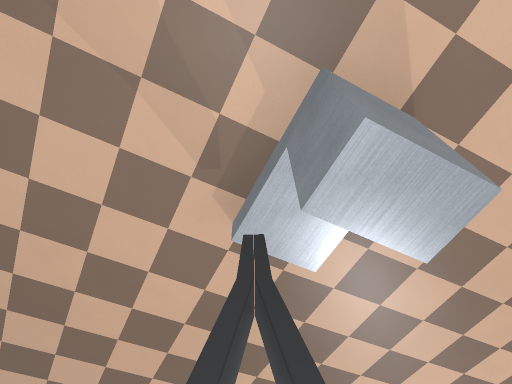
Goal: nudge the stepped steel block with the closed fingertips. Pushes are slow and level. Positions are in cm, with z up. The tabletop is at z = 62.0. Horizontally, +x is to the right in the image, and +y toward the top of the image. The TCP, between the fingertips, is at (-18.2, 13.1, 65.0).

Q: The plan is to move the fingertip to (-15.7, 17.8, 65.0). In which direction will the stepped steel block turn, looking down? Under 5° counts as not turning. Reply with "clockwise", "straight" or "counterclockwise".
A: clockwise

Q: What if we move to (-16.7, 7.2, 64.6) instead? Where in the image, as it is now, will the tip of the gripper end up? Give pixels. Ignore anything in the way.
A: (282, 333)
